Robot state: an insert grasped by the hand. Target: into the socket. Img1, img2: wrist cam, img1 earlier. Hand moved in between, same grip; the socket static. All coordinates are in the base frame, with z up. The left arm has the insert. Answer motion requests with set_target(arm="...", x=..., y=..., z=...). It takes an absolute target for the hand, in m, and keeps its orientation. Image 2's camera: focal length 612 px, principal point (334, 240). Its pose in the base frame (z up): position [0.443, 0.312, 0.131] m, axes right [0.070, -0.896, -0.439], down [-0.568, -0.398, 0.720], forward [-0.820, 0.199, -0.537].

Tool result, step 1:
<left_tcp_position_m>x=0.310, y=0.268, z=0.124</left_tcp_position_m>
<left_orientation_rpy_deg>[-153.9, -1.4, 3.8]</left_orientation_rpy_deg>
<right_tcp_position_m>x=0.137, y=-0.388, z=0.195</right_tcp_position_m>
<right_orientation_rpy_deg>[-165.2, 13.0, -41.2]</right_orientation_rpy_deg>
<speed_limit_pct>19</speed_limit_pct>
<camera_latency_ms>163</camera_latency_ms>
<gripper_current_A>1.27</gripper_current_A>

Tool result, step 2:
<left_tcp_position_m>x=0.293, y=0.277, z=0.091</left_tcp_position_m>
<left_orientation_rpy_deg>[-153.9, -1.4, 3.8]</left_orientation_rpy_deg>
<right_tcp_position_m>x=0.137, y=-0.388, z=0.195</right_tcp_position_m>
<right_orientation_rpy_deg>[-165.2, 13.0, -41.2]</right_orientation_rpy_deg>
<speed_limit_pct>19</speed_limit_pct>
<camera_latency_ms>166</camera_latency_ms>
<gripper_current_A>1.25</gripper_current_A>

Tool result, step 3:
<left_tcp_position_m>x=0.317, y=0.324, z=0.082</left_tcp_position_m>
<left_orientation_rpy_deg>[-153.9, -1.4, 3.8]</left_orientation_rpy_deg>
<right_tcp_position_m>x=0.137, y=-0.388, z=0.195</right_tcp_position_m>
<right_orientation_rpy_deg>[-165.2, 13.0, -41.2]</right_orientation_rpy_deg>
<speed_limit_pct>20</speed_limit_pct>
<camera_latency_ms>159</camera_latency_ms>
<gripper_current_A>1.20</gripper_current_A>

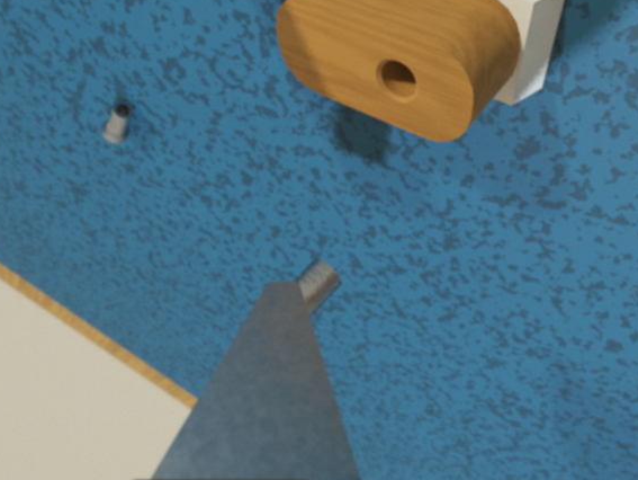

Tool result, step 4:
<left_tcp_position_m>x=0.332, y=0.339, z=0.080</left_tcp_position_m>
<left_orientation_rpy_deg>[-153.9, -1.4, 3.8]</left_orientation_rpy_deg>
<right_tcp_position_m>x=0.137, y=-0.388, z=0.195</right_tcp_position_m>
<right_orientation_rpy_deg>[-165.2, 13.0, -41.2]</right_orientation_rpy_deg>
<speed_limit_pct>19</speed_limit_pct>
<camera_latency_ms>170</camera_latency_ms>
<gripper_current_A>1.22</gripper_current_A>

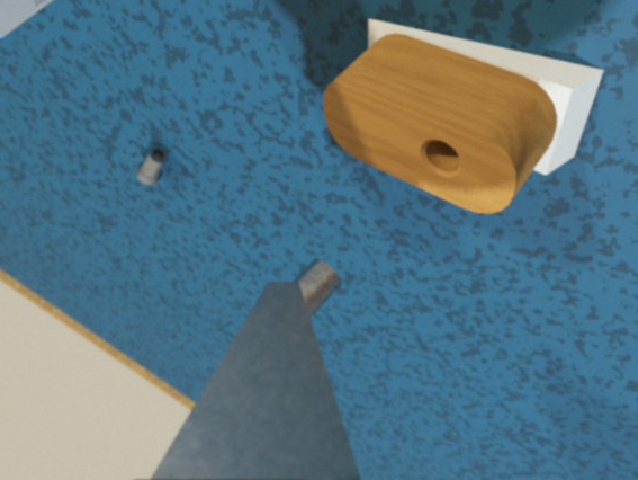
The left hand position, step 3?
x=0.317, y=0.324, z=0.082

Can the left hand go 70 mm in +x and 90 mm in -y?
set_target(arm="left", x=0.402, y=0.249, z=0.080)
